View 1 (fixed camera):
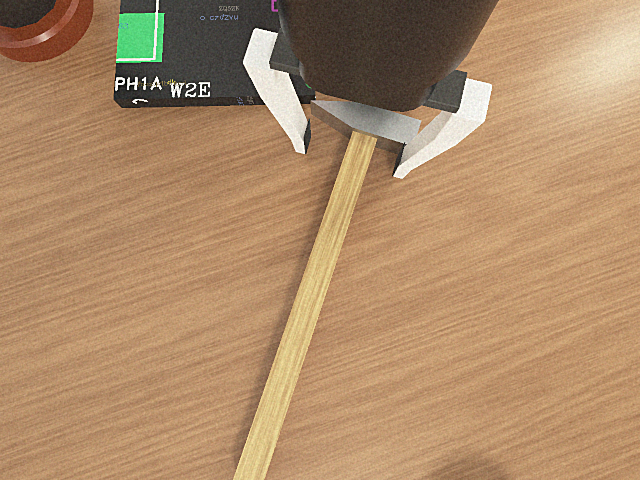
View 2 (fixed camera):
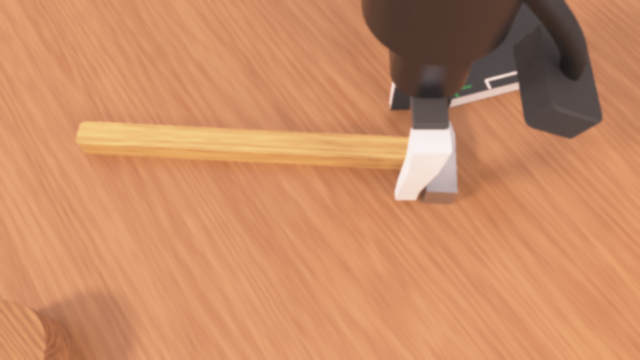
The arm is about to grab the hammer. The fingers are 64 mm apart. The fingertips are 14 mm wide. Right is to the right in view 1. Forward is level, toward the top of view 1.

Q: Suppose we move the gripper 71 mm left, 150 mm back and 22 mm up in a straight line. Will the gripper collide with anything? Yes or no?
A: No
